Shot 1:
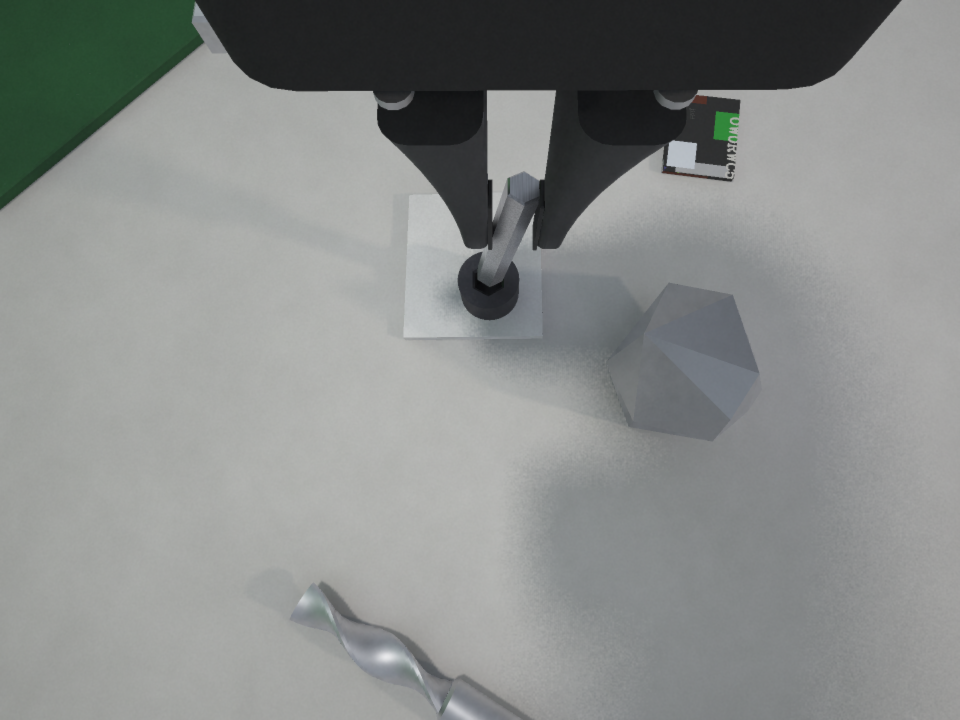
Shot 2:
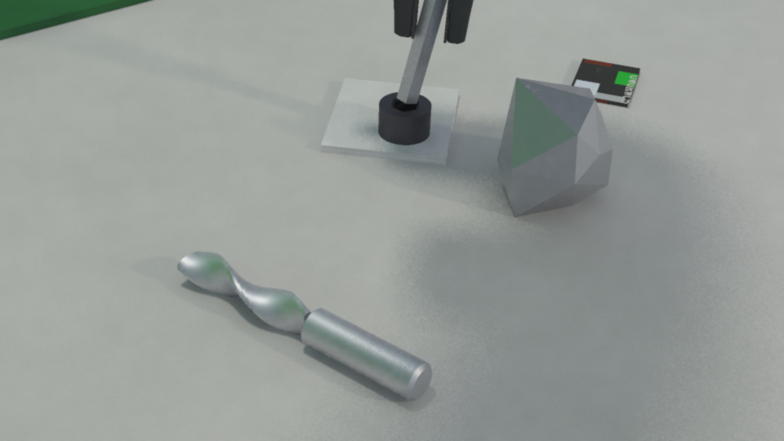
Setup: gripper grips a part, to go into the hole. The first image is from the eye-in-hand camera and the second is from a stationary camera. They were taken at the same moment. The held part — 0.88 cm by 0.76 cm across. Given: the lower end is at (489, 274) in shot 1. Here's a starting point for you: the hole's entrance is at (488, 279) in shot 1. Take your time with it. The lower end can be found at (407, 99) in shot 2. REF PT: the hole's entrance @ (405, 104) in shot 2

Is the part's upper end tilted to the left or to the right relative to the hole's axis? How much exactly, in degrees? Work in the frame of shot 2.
Right, 12 degrees

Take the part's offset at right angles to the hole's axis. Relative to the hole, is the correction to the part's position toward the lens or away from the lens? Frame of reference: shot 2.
Toward the lens

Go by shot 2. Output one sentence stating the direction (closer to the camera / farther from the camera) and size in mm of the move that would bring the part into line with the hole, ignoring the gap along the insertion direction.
Move it 0.8 mm closer to the camera.
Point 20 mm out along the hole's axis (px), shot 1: (485, 251)
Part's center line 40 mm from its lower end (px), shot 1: (516, 206)
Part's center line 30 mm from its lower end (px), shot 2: (428, 26)
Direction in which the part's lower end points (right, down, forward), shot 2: [-0.24, 0.79, 0.57]
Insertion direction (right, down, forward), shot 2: [-0.04, 0.82, 0.57]
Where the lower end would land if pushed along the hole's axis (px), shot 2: (406, 103)
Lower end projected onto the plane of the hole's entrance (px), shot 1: (489, 276)

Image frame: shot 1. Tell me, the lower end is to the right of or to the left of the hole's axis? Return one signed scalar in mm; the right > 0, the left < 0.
+0.6
